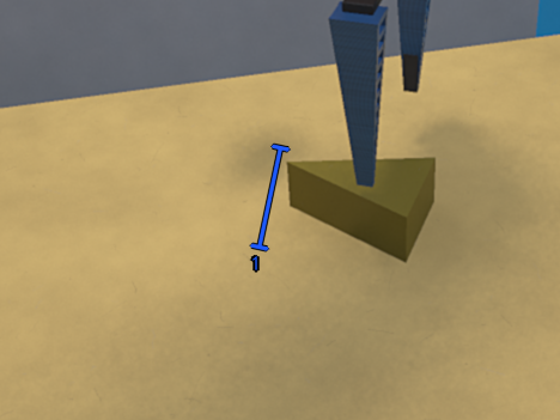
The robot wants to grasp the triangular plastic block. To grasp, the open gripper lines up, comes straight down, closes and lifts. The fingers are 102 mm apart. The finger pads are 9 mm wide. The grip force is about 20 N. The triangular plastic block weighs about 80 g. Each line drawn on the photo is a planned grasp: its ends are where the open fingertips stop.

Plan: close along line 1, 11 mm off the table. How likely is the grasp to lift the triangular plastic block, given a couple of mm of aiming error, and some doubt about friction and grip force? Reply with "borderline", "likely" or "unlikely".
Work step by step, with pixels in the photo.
Open fingertips: (259, 247) and (280, 147)
Way in: clear.
Between the pads: nothing. They close 6 mm to the side of it.
Answer: unlikely
